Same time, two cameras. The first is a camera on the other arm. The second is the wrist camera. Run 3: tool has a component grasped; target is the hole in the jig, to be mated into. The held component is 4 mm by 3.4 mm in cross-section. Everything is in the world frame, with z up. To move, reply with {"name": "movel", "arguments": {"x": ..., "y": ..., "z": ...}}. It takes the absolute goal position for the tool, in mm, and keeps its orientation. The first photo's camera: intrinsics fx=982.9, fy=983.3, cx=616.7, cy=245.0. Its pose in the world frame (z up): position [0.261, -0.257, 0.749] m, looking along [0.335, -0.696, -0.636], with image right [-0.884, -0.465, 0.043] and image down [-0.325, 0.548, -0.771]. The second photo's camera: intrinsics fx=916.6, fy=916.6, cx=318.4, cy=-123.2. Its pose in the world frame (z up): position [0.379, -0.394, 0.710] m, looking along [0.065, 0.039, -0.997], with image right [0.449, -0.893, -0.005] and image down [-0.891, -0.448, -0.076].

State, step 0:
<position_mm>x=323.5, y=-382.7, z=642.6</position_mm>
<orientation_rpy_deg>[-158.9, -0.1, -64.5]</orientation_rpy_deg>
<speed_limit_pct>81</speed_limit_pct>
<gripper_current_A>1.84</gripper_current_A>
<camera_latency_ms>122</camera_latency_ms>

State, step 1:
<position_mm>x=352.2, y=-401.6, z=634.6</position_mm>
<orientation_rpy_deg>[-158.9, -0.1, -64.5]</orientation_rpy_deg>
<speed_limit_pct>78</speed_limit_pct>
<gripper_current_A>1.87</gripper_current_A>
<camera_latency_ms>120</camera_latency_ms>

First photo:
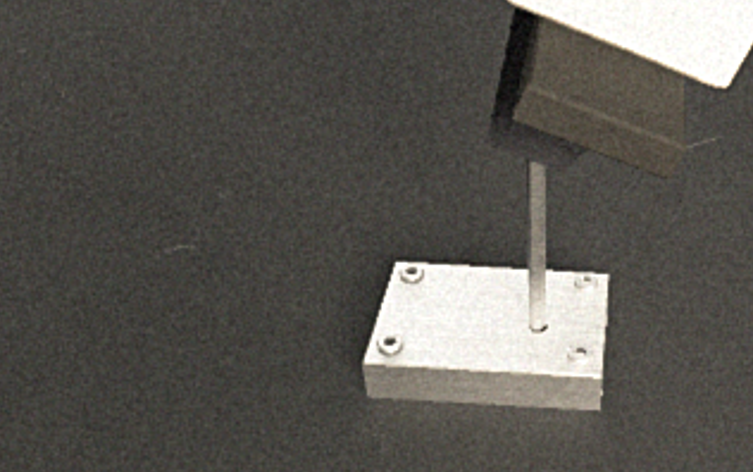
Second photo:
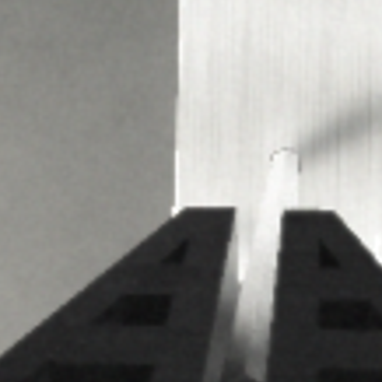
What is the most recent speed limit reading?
78%
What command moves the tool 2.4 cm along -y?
{"name": "movel", "arguments": {"x": 352.2, "y": -425.6, "z": 634.6}}
